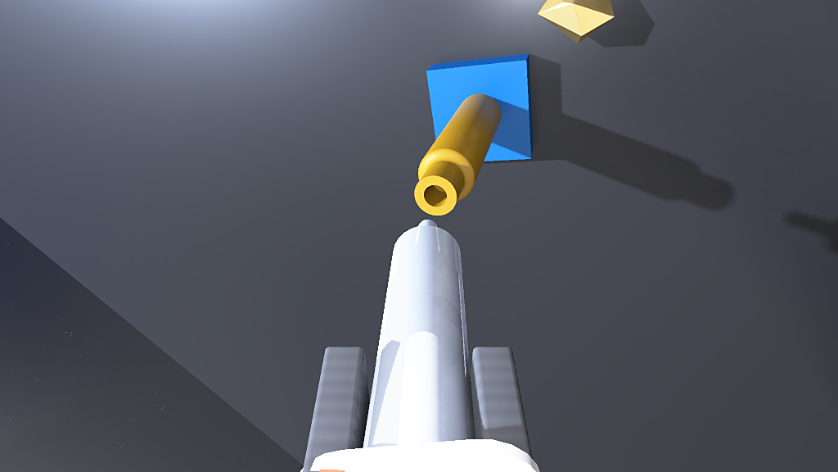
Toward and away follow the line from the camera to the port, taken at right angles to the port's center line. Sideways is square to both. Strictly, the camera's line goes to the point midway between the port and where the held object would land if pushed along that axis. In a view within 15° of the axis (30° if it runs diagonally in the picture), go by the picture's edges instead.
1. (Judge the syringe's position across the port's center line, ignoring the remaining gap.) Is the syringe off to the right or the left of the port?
It's off to the right.
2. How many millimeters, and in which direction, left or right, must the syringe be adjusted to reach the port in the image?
2.2 mm, left
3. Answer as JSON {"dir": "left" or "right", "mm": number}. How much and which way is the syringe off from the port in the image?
{"dir": "right", "mm": 2.2}
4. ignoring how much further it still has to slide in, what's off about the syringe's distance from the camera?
it's too close
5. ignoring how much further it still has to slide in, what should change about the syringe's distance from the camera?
make it farther
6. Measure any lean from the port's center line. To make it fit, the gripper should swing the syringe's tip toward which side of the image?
Right
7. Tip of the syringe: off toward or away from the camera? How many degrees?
Away, 7°
